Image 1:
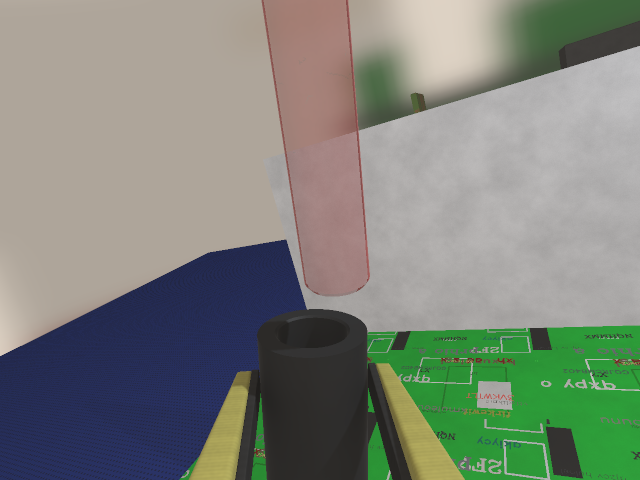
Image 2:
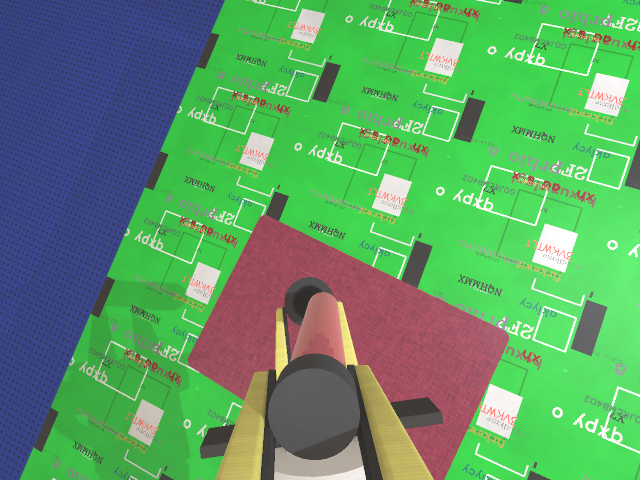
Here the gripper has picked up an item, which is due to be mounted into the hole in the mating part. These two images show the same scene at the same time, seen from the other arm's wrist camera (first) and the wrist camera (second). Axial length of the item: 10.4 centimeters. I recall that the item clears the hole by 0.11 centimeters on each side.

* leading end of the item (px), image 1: (337, 281)
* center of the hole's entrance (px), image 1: (312, 329)
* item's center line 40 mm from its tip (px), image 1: (313, 77)
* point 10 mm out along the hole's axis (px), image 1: (310, 287)
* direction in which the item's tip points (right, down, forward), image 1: [0.12, 0.92, 0.36]
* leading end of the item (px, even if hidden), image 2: (322, 306)
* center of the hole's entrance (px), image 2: (309, 302)
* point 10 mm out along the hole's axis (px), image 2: (310, 302)
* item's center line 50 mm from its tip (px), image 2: (320, 335)
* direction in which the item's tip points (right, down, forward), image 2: [0.04, -0.01, 1.00]
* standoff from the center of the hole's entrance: 12.1 mm
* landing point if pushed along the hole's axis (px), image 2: (321, 306)
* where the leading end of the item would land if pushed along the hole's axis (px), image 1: (338, 334)
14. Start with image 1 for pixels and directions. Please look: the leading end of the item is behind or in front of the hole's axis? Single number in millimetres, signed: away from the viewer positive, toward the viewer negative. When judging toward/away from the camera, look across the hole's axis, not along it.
-2.6
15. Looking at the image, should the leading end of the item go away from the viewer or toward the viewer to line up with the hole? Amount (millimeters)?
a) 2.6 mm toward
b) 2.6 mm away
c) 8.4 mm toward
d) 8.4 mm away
b
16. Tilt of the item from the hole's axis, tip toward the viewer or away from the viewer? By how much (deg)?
away, 10 degrees
